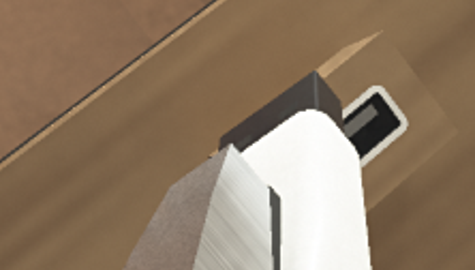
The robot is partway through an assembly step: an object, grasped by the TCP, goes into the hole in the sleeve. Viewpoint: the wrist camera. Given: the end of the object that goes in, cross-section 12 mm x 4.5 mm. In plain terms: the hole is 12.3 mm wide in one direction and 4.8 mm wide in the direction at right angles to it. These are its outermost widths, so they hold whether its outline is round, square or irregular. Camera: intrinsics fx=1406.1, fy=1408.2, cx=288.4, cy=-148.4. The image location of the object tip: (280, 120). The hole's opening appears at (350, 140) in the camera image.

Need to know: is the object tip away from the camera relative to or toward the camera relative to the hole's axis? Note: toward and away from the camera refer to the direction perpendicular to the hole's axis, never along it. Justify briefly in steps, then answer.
Tip at (280, 120), hole at (350, 140)
Gap along the axis ≈ 19.8 mm
Pushed straight in, it lands at (232, 136)
Its miss has a component of 112.9 px toward the camera
Scale that way ≈ 8.5 px/mm
Offset = 112.9 / 8.5 = 13.3 mm
Answer: toward
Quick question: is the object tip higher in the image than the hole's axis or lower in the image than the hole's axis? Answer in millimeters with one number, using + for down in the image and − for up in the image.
-4.0
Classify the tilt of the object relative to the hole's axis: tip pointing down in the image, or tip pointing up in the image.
up
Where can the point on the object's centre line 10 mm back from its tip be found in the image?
(279, 165)
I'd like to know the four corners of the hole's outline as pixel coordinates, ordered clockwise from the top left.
(298, 156), (377, 90), (402, 124), (323, 191)
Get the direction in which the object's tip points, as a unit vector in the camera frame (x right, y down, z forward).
[0.00, -0.23, 0.97]
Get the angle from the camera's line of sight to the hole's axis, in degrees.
19°
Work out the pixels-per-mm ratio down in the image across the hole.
9.0
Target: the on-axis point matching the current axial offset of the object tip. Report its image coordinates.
(412, 124)
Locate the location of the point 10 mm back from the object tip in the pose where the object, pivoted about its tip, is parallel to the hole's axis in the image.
(309, 110)
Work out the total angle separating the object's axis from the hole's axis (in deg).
33°
